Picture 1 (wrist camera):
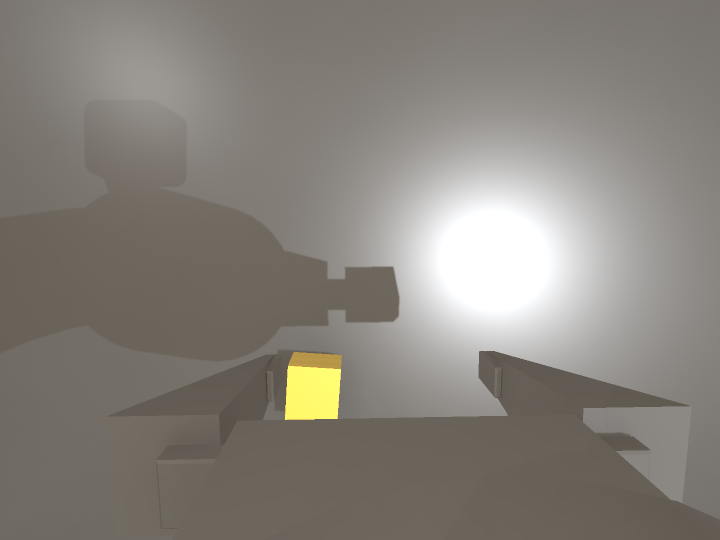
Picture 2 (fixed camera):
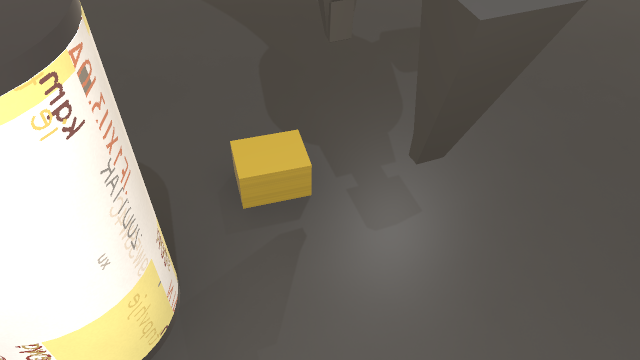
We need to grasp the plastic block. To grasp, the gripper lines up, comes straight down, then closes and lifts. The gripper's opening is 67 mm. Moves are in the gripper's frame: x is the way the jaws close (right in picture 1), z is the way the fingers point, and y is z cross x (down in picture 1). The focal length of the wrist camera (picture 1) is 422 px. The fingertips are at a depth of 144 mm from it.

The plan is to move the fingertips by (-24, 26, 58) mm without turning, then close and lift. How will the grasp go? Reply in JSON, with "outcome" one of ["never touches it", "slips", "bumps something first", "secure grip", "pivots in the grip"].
{"outcome": "secure grip"}

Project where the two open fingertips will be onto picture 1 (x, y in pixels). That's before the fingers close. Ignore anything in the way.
(253, 377) and (392, 375)

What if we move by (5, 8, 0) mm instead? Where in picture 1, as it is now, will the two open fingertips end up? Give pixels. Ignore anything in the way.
(297, 388) and (491, 385)

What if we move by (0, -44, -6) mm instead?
(274, 238) and (487, 236)

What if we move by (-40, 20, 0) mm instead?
(166, 425) and (361, 422)

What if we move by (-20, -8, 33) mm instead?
(245, 321) and (406, 319)
